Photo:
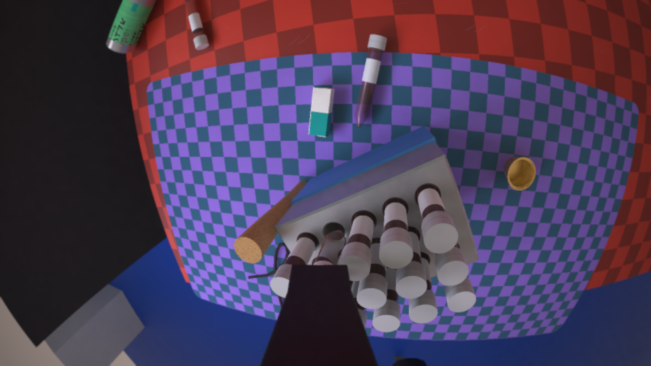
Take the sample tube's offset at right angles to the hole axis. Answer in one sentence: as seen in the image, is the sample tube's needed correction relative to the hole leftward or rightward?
Its needed correction is leftward.
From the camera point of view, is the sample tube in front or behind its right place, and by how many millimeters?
In front, 3 mm
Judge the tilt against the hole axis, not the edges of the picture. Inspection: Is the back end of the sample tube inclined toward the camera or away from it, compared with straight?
The back end is inclined 2° toward the camera.
